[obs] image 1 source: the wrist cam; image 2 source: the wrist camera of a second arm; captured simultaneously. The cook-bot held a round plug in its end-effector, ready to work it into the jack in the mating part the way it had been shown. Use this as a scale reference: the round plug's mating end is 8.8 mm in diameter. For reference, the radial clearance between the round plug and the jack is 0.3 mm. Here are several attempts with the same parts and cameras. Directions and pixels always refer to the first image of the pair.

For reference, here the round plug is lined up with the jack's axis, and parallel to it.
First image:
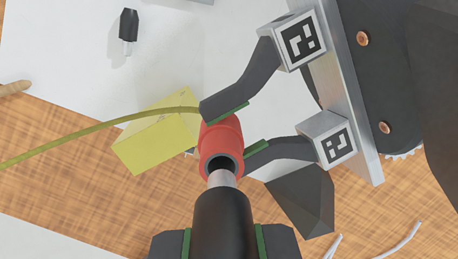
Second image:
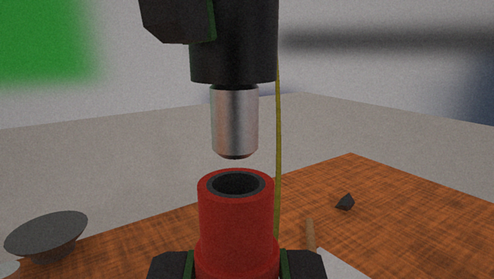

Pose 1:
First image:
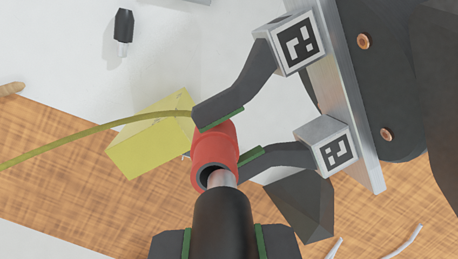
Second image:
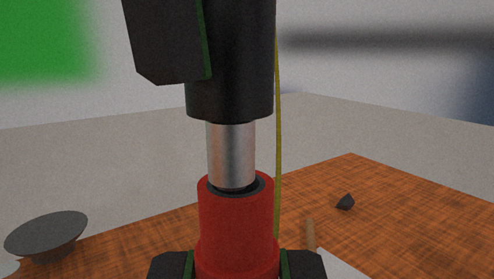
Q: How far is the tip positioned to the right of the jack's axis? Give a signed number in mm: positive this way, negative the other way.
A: 2.4
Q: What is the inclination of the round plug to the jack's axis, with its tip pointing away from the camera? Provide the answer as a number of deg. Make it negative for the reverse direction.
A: 0
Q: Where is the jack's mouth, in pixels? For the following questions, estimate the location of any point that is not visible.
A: (214, 177)
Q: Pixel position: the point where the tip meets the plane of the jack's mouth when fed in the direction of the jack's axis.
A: (221, 176)
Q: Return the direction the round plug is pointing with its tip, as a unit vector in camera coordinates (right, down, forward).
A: [-0.04, -0.40, 0.91]
